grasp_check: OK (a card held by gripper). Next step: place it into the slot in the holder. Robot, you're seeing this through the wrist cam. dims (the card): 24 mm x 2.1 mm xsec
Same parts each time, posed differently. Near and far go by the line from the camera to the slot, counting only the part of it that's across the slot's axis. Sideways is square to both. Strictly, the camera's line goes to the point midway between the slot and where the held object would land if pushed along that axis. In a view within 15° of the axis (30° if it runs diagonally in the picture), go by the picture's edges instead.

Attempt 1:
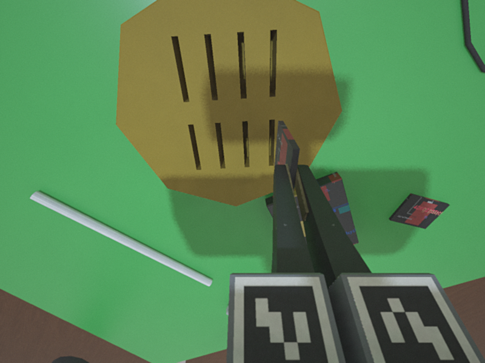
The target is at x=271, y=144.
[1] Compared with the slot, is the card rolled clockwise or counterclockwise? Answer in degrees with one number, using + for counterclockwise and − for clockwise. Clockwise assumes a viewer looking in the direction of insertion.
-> -3.1
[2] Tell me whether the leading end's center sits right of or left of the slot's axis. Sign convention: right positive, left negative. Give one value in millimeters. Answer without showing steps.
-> 2.4
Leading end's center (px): x=278, y=147

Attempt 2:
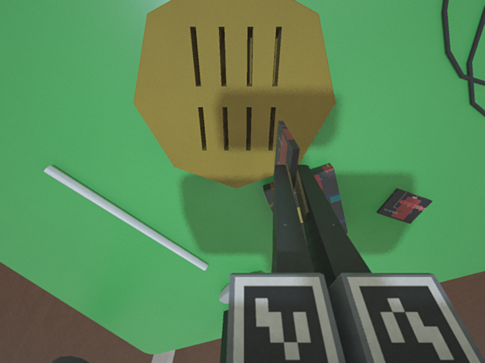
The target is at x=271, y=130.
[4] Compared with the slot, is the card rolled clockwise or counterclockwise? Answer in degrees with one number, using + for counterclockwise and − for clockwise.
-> 0.0
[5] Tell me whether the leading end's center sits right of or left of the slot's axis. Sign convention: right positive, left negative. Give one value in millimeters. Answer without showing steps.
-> 0.0
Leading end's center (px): x=278, y=147

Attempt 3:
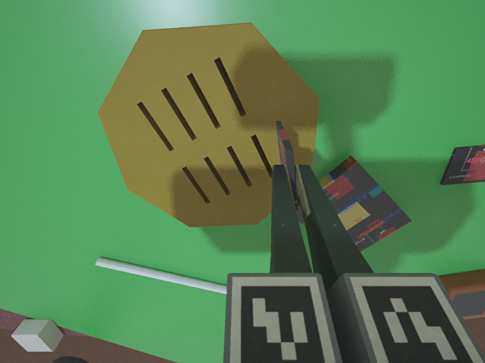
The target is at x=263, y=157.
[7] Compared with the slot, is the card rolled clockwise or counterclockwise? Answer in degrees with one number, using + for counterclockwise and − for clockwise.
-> -14.3
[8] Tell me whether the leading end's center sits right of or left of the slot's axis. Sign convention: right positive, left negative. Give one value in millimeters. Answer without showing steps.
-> 9.2
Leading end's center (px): x=280, y=146

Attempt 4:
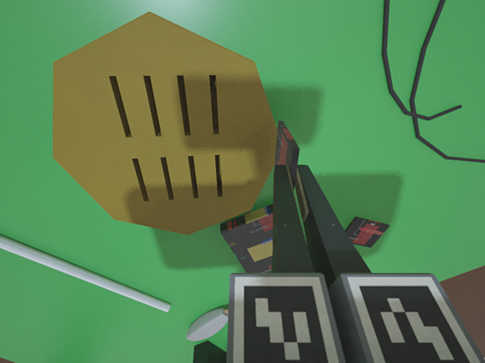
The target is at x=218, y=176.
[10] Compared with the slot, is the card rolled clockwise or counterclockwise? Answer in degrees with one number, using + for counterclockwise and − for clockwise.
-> 0.0
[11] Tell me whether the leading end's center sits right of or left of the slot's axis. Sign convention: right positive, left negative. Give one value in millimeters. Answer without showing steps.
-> 31.4
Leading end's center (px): x=278, y=147

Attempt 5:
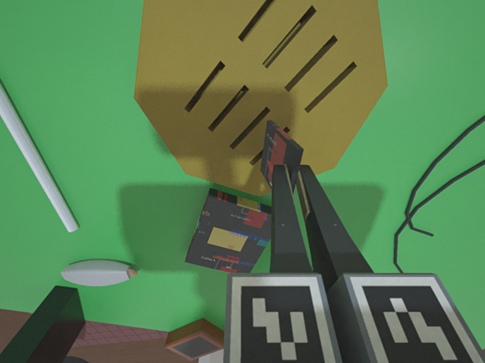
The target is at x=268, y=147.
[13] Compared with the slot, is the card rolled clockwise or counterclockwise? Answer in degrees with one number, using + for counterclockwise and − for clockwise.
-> 37.9
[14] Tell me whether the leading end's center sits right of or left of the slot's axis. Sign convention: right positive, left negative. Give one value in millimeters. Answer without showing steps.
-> -1.4
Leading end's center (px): x=265, y=146

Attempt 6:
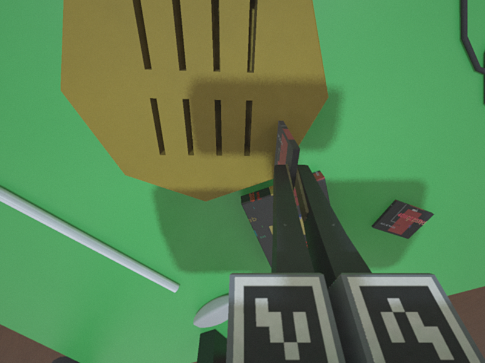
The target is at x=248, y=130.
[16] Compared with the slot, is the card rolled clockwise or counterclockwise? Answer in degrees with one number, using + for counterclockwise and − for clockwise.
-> 1.2
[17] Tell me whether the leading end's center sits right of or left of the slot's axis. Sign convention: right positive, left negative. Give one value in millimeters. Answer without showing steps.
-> 10.0
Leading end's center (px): x=278, y=147

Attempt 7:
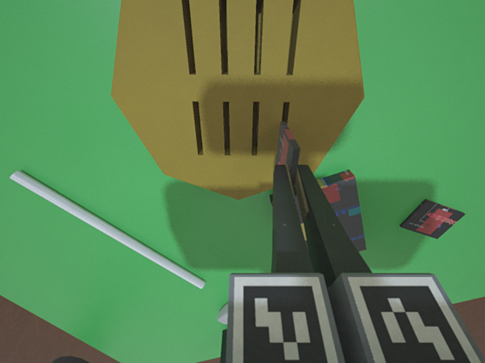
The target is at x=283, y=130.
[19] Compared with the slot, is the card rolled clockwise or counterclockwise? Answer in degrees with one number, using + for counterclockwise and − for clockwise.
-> -1.1
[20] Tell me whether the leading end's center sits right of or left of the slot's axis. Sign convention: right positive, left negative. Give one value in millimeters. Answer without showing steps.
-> -4.8
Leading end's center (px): x=279, y=148

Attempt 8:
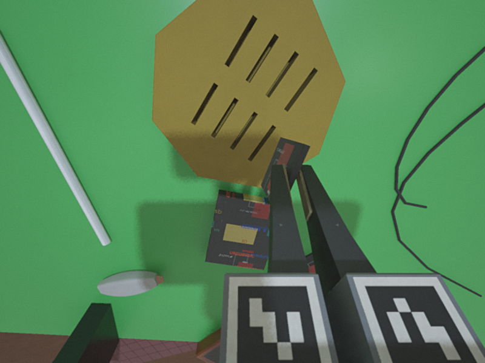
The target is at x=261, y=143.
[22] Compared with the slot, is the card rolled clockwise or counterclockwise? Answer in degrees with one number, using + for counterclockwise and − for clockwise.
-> 13.3
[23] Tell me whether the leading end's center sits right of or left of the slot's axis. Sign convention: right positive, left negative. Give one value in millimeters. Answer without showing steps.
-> 1.2
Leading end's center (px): x=272, y=162
